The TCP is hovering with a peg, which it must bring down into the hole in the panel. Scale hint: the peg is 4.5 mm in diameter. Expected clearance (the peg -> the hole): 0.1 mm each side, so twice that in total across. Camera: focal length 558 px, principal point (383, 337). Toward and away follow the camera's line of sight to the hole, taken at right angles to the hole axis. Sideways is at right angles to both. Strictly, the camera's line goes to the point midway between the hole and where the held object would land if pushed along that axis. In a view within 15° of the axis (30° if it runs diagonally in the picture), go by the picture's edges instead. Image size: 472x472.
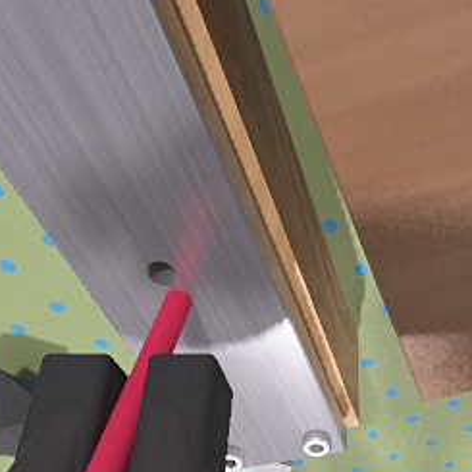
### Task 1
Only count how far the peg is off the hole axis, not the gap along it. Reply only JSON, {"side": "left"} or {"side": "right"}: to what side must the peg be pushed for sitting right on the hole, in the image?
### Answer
{"side": "left"}
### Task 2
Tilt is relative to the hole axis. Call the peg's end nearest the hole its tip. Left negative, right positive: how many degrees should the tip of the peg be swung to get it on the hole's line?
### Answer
-2°
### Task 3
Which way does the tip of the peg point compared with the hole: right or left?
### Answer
Right
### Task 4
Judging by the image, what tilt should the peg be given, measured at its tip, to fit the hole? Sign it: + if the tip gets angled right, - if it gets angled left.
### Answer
-2°
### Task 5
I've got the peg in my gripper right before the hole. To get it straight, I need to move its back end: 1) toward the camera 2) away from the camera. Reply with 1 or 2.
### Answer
1
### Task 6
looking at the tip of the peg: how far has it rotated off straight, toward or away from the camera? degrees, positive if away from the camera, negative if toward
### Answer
-3°
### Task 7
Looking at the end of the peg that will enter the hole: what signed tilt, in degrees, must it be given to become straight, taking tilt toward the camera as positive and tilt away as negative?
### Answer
-3°
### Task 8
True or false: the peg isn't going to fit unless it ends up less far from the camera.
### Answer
True
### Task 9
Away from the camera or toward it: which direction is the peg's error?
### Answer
Away from the camera.
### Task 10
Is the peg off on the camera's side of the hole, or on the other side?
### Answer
the other side
